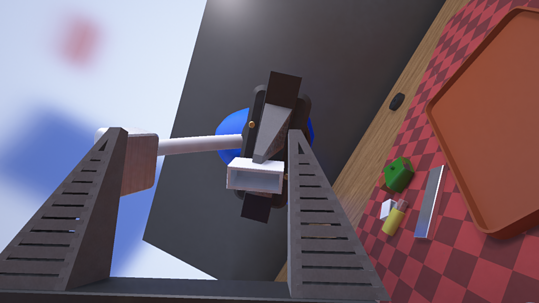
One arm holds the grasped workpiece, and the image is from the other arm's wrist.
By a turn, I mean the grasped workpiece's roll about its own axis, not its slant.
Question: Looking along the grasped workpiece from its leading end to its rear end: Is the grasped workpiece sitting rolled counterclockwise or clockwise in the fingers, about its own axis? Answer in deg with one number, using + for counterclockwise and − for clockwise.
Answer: 8
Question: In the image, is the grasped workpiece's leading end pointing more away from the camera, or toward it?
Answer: toward
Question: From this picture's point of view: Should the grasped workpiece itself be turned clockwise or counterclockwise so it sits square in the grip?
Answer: clockwise
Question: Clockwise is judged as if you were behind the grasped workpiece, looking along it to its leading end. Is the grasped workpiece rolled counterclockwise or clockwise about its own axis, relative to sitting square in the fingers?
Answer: clockwise
